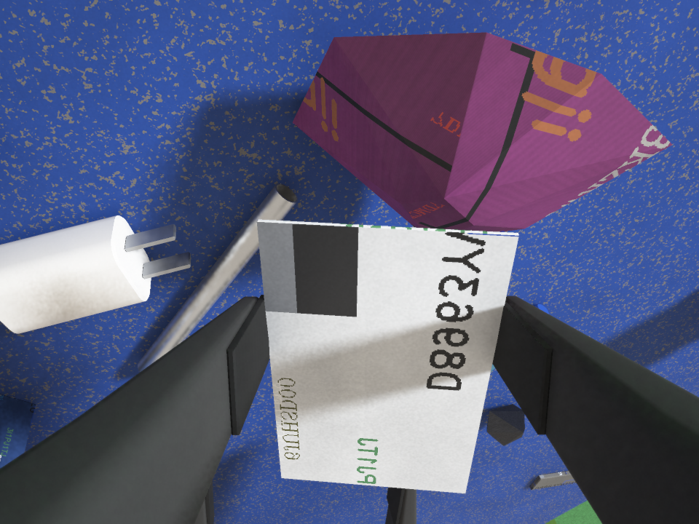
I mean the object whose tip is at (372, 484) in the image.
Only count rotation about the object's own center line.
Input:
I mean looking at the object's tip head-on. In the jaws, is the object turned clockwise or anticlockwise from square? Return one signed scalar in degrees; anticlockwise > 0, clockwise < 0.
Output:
5
